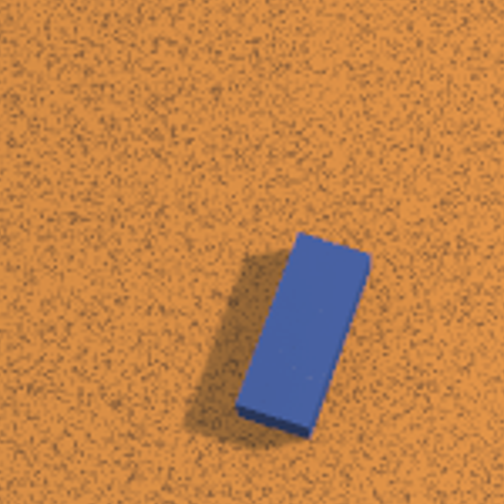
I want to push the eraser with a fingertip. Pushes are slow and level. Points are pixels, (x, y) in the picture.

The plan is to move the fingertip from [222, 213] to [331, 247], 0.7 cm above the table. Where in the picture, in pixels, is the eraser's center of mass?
[304, 335]

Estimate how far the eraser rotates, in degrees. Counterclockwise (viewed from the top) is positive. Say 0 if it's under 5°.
-27
